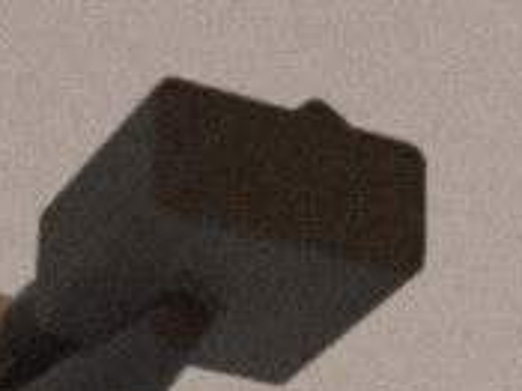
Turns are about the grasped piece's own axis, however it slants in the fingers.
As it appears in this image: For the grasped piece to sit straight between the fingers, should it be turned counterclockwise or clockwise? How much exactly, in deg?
clockwise, 30°

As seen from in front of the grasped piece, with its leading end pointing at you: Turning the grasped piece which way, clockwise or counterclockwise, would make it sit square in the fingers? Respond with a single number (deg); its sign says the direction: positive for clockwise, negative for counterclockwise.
+30

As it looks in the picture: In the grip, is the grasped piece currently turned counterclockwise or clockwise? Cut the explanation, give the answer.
counterclockwise

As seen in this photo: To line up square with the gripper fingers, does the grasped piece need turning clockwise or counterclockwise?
clockwise
